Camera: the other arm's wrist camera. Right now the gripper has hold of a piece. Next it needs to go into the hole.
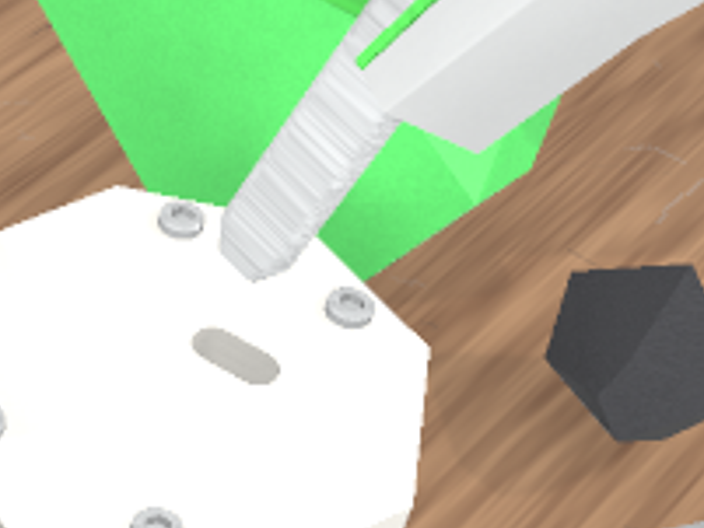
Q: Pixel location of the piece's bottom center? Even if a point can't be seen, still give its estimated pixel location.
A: [239, 263]
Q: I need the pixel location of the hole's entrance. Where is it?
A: [235, 355]
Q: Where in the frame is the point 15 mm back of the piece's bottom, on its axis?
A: [303, 174]
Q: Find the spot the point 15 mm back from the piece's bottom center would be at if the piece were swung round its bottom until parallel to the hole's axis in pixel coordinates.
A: [262, 169]
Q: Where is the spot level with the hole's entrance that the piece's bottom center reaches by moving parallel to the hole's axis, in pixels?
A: [211, 380]
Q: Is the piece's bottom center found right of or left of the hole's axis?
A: left
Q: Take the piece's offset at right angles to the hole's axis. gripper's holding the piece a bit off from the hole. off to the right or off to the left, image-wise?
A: to the left
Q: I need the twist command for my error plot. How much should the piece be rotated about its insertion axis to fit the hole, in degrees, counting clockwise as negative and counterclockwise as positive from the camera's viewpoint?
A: 11°
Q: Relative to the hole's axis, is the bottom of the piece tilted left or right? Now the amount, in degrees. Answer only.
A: 18 deg left
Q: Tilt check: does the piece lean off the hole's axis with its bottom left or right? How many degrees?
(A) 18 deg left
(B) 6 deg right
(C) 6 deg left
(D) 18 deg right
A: A
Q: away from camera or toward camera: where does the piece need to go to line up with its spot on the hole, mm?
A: away from camera, 5 mm
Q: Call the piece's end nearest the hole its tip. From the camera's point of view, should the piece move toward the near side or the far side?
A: Toward the far side.
